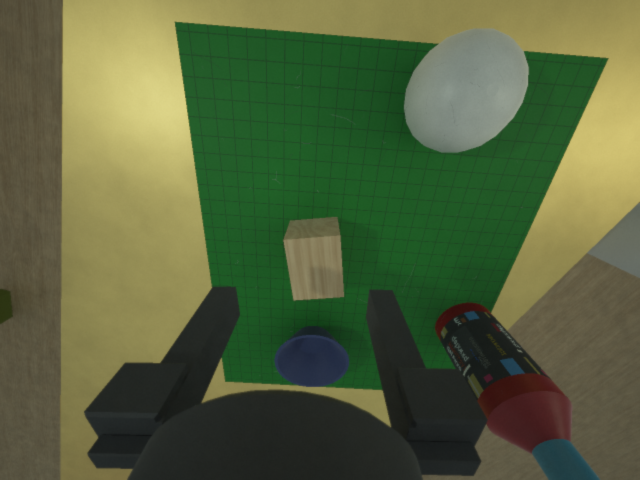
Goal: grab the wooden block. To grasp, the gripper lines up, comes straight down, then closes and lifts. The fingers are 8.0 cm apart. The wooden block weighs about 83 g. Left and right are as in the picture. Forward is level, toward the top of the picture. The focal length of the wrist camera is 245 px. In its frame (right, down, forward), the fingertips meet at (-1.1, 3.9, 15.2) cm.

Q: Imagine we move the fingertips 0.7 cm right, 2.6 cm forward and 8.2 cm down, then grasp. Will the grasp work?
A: No

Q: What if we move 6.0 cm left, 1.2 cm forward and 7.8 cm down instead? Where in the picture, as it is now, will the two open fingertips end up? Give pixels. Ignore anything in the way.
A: (196, 232) and (286, 234)

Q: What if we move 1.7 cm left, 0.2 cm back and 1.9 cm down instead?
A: (222, 285) and (337, 287)

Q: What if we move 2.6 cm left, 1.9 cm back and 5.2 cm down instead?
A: (230, 279) and (324, 281)

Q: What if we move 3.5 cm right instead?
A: (294, 301) and (423, 303)
